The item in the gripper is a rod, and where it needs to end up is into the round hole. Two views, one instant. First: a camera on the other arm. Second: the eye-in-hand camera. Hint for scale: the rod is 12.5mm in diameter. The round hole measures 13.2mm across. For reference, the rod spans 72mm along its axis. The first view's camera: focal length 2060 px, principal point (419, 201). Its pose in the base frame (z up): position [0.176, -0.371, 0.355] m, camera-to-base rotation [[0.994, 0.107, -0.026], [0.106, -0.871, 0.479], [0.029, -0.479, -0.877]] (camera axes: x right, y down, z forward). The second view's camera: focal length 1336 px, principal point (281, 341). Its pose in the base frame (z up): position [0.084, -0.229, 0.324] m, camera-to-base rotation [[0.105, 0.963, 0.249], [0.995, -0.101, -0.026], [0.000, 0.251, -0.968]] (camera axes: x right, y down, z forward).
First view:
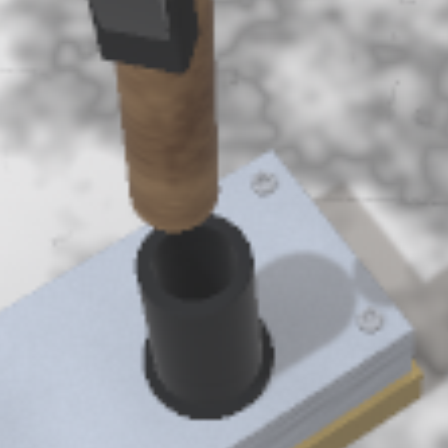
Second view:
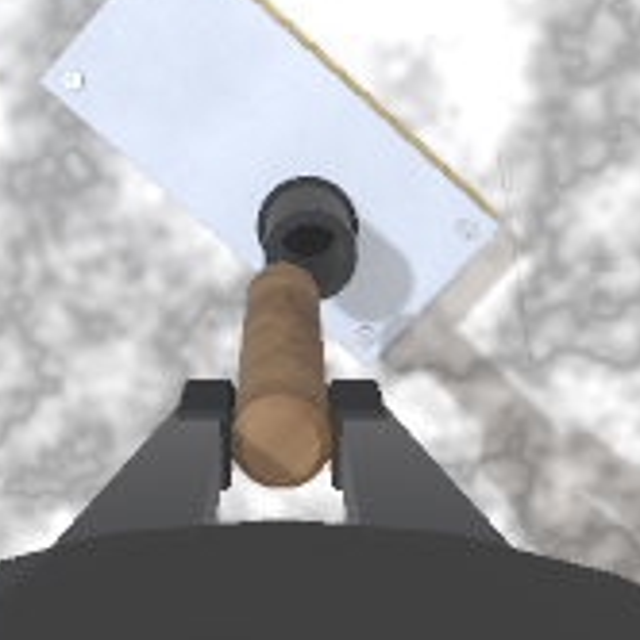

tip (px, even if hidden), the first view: (174, 197)
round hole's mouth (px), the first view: (194, 262)
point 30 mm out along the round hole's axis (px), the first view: (180, 168)
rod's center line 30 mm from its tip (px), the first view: (166, 87)
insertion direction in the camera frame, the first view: [-0.03, 0.48, 0.88]
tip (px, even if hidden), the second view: (282, 295)
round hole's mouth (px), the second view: (310, 256)
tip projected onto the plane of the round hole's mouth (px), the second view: (282, 261)
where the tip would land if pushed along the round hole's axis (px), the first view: (190, 295)

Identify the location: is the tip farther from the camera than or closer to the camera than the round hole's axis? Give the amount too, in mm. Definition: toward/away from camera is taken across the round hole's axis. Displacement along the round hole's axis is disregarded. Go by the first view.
closer, 5 mm

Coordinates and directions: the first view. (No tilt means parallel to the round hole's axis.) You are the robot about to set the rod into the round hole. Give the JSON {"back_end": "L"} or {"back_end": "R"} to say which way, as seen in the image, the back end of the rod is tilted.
{"back_end": "R"}

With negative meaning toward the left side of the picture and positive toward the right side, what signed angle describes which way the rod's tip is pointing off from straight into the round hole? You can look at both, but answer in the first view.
-2°
